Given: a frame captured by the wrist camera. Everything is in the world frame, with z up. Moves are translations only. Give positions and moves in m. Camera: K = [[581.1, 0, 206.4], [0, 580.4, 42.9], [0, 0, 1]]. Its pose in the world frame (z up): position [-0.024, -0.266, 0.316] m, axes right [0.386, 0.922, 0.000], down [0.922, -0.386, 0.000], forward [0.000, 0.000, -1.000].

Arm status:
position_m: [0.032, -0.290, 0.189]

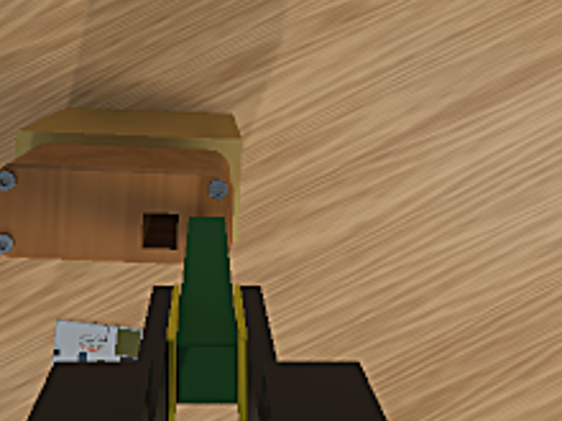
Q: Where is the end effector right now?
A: [0.032, -0.290, 0.189]
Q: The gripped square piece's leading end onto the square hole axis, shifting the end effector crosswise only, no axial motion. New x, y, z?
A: [0.027, -0.305, 0.189]
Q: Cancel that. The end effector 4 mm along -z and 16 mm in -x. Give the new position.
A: [0.016, -0.290, 0.185]
